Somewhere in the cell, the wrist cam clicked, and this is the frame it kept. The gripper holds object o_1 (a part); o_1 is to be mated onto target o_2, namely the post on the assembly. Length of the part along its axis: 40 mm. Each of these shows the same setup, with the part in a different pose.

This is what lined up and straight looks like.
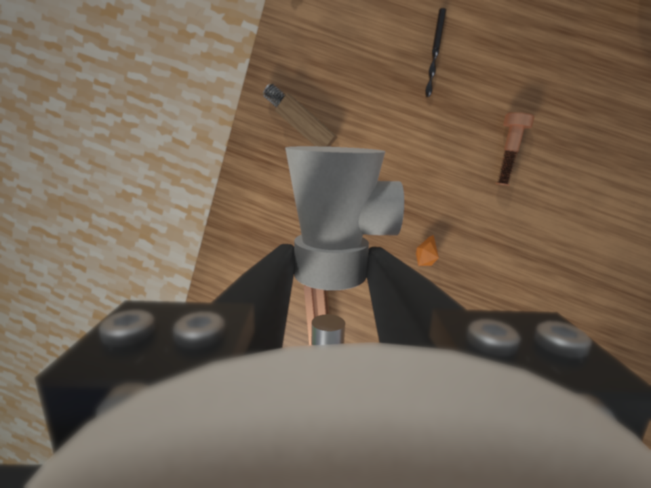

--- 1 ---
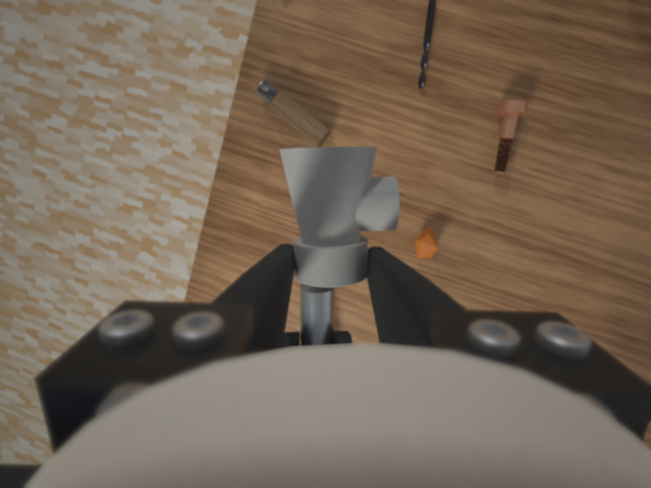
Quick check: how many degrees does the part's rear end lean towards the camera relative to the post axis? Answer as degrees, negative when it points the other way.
-2

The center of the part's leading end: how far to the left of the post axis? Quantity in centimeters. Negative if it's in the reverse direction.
-0.45
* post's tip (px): (317, 286)
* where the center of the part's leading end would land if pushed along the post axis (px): (331, 286)

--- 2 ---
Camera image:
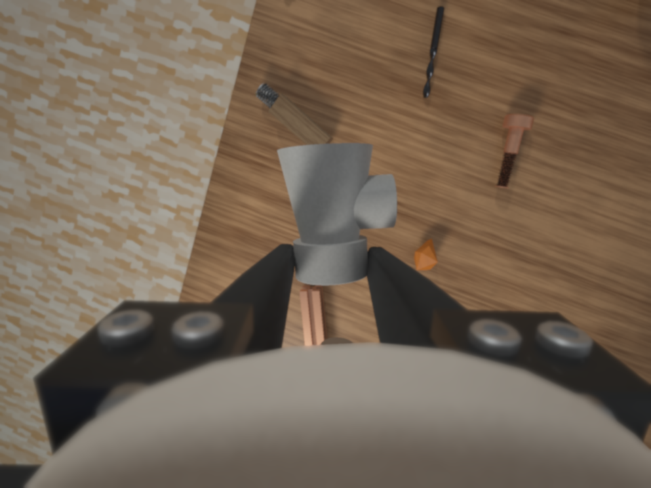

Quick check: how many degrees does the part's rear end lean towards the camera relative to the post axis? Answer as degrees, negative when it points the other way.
-8

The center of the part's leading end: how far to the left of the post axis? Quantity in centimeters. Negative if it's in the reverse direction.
0.30
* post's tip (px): (337, 347)
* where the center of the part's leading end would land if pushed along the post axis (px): (329, 330)
